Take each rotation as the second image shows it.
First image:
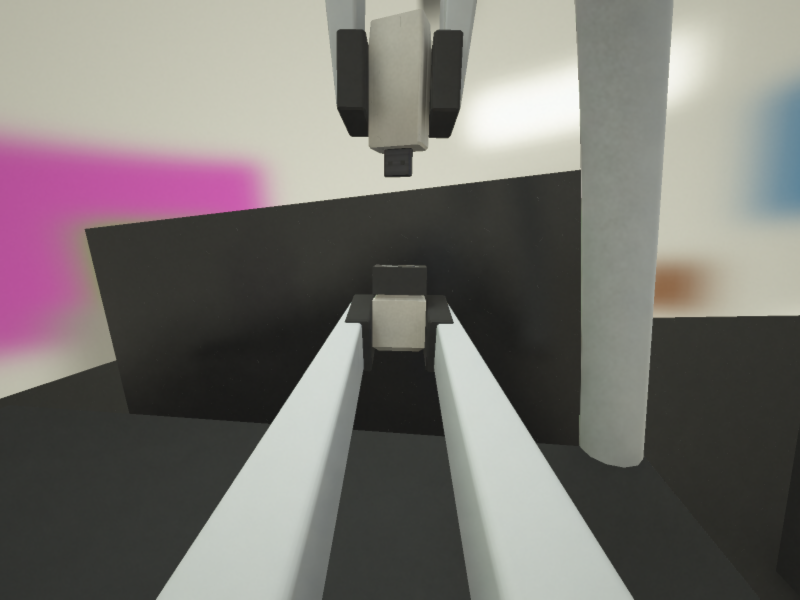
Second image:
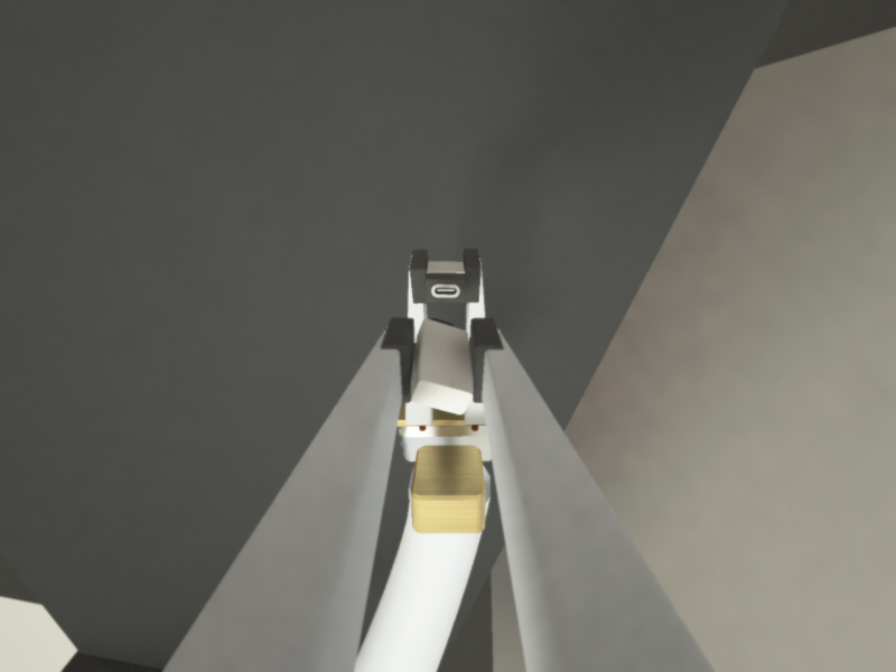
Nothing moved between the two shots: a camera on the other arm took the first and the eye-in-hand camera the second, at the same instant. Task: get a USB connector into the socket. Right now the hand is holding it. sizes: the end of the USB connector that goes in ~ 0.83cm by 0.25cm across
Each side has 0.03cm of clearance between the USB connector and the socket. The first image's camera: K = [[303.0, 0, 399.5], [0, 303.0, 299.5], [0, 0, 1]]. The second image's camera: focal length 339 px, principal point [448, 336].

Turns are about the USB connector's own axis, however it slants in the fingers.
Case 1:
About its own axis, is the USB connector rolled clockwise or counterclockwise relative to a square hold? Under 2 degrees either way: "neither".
clockwise
